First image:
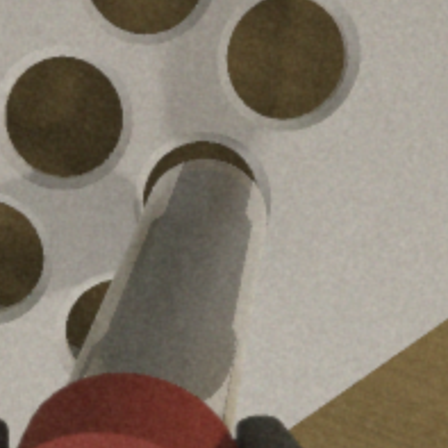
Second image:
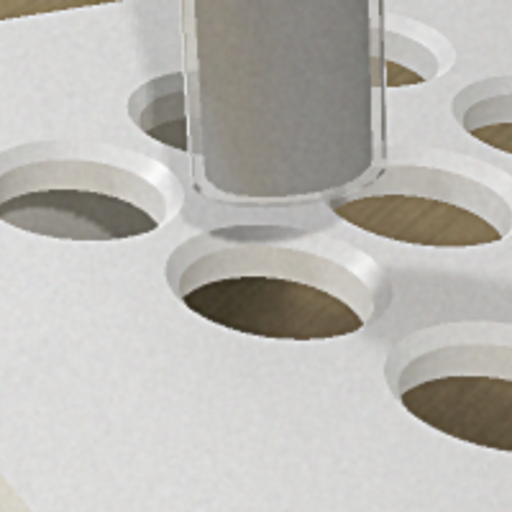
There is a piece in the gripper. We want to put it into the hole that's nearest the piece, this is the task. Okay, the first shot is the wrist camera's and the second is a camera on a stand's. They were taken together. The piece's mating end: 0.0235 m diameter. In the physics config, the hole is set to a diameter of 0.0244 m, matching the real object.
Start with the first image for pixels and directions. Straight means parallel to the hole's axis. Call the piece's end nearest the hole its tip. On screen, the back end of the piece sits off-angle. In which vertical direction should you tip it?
Up
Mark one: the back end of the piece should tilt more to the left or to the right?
right
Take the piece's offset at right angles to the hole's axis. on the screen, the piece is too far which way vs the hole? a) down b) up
a
